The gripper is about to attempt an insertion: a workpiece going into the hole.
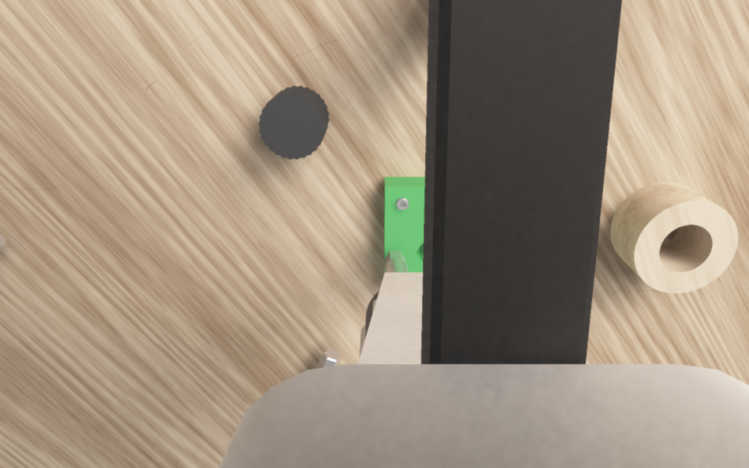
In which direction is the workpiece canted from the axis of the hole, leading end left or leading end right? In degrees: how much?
Left, 1°

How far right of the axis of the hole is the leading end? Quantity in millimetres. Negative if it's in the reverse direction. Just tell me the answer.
-10.6

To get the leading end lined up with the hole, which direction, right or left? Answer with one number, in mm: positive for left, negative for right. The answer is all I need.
-10.6
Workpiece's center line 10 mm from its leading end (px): (396, 268)
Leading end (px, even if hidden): (394, 259)

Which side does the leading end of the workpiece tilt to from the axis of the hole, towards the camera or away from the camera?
Away

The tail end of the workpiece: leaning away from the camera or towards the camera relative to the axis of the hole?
Towards
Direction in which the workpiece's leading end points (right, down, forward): [0.00, -0.24, 0.97]
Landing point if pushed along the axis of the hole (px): (394, 253)
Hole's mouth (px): (427, 252)
